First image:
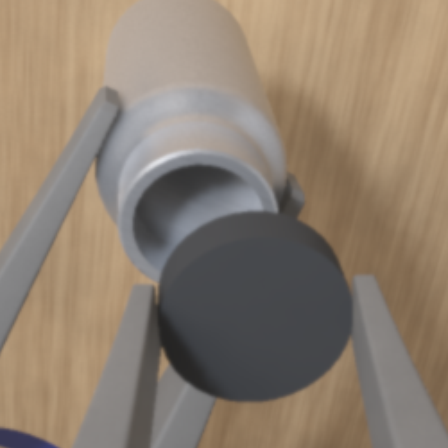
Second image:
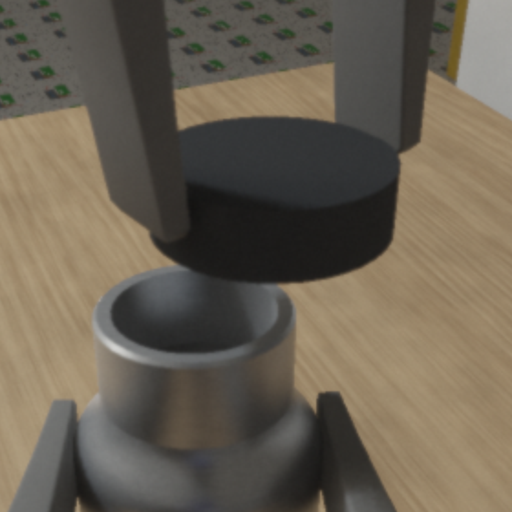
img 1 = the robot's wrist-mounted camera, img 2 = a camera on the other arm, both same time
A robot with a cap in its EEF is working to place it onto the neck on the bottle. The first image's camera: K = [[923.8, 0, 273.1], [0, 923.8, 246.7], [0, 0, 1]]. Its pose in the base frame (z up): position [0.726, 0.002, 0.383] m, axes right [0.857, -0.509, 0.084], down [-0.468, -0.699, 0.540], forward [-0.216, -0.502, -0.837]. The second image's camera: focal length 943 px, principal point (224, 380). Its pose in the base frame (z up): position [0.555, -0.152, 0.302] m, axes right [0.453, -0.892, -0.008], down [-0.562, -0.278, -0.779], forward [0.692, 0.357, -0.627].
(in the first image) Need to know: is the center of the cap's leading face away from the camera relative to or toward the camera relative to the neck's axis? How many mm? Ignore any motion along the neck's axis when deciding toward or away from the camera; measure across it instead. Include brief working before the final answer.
The first image: leading end at (251, 293), neck at (199, 224)
The second image: leading end at (270, 227), neck at (194, 309)
Let g be the gap along the axis, d the offset away from the first image's camera, and s the offset to the right in the first image
s ≈ 8.5 mm
In the first image it looks 15.5 mm out along the axis: 0.46 g + 0.89 d - 0.04 s = 15.5
In the second image it looks 12.6 mm out along the axis: 0.87 g - 0.4 d + 0.29 s = 12.6
Solving: g = 16.0 mm, d = 9.5 mm
Final answer: Away, 9.5 mm
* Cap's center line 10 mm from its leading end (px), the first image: (256, 320)
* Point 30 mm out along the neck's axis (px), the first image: (208, 297)
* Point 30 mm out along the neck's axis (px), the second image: (189, 137)
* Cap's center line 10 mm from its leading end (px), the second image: (271, 167)
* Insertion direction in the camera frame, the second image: [0.01, 0.83, 0.56]
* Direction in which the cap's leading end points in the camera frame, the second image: [0.01, 0.83, 0.56]
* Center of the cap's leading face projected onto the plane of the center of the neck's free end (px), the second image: (268, 314)
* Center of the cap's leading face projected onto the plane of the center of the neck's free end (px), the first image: (243, 256)
